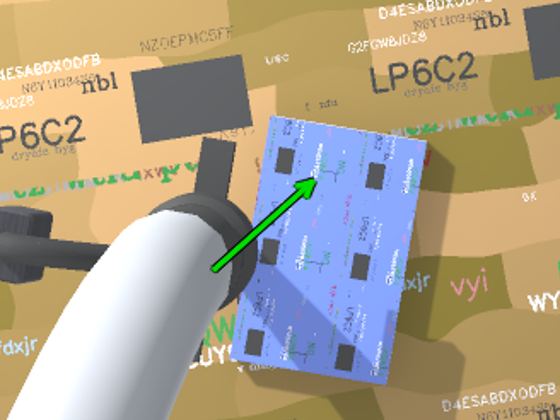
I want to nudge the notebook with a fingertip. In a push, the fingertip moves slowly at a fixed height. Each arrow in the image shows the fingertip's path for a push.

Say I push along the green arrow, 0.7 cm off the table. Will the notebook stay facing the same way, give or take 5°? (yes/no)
no
